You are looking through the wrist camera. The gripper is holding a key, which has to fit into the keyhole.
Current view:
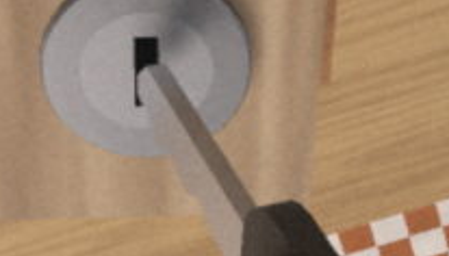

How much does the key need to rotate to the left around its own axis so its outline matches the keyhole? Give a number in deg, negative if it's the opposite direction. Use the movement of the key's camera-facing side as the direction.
0.0
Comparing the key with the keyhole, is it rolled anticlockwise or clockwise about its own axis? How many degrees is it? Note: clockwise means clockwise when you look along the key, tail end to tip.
0.0°
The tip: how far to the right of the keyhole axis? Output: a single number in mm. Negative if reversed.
0.0
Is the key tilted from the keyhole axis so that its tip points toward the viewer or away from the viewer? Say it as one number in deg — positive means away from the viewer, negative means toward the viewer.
-1.0
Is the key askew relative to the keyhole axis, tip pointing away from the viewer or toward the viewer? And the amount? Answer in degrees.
1.0° toward
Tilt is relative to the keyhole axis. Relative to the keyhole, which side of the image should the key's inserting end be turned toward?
Right
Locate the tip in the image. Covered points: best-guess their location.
(147, 83)
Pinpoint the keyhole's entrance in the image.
(146, 72)
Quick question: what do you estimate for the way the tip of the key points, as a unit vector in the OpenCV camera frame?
[-0.36, -0.62, 0.69]
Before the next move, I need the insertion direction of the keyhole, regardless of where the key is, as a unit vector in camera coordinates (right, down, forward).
[-0.09, -0.65, 0.75]
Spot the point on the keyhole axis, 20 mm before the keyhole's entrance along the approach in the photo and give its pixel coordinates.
(154, 188)
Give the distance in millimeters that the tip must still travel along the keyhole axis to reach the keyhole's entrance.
2.2 mm
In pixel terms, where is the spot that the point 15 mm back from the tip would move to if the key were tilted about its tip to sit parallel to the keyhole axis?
(152, 169)
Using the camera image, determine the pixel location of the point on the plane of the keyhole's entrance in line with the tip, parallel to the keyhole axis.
(146, 71)
